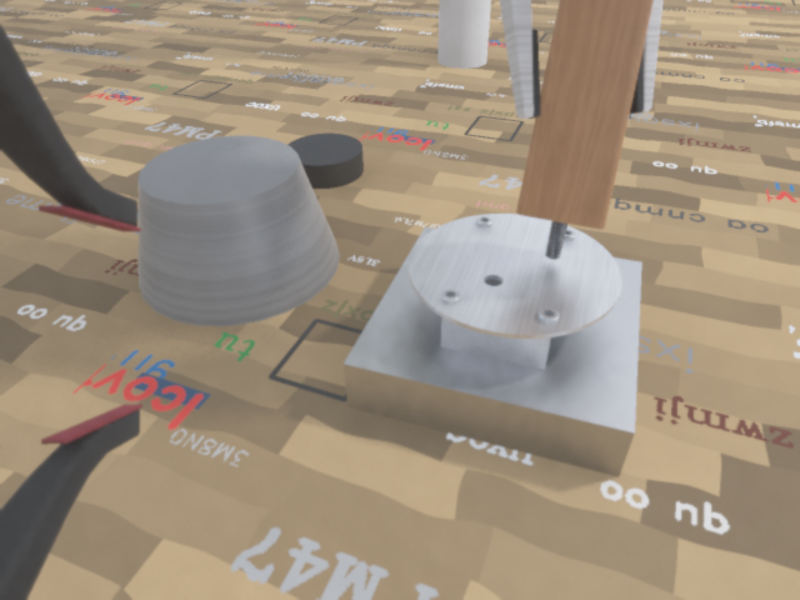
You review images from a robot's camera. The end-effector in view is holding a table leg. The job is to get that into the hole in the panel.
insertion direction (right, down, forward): [0.02, 0.79, 0.62]
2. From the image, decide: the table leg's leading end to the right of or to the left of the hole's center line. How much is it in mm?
20.1 mm right
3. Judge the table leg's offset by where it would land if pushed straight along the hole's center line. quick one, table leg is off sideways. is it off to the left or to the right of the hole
to the right
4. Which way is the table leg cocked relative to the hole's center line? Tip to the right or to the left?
left
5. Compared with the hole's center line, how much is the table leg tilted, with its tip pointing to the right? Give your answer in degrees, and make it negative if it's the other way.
-2
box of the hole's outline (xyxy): [483, 274, 503, 286]
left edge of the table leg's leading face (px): (544, 255)
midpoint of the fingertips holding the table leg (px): (585, 115)
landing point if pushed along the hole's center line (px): (551, 263)
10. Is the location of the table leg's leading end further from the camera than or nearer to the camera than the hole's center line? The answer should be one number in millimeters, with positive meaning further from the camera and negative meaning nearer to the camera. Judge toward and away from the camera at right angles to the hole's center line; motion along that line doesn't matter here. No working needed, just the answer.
15.5
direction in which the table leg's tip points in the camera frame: [-0.05, 0.84, 0.53]
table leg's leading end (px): (552, 256)
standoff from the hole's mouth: 3.2 mm
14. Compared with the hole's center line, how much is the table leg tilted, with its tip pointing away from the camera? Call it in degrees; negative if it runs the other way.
-6
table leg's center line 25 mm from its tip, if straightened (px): (562, 196)
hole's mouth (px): (493, 280)
